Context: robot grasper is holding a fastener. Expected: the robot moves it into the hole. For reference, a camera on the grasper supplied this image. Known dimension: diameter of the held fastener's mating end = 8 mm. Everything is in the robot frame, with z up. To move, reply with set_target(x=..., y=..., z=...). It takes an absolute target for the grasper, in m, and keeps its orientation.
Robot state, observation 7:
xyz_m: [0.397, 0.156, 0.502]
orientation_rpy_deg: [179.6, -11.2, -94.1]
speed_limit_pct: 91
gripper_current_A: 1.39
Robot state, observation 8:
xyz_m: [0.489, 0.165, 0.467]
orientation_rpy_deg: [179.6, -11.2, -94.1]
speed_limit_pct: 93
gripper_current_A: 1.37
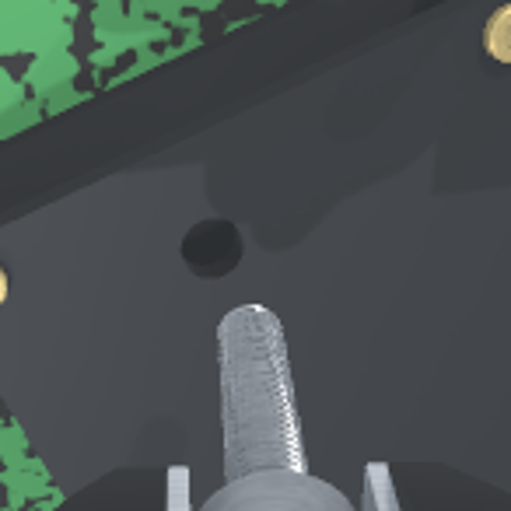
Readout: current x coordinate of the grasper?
0.489

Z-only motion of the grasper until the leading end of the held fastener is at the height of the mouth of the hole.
set_target(x=0.489, y=0.165, z=0.448)

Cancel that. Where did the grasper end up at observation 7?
[0.397, 0.156, 0.502]
